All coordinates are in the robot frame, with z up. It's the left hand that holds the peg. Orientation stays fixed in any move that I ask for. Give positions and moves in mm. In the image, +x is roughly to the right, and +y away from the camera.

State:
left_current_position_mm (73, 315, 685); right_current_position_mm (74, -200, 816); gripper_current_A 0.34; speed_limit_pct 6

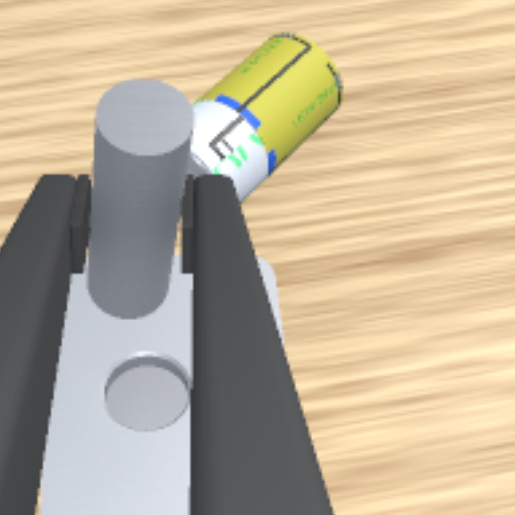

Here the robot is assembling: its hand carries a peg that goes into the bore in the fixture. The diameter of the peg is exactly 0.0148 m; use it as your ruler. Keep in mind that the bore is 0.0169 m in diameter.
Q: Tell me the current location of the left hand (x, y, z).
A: (73, 315, 685)
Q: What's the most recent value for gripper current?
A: 0.34 A
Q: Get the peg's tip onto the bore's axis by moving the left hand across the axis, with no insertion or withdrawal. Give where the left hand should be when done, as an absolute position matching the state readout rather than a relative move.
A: (75, 313, 685)
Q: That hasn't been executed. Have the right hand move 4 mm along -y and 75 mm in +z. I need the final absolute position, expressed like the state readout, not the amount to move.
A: (74, -204, 891)
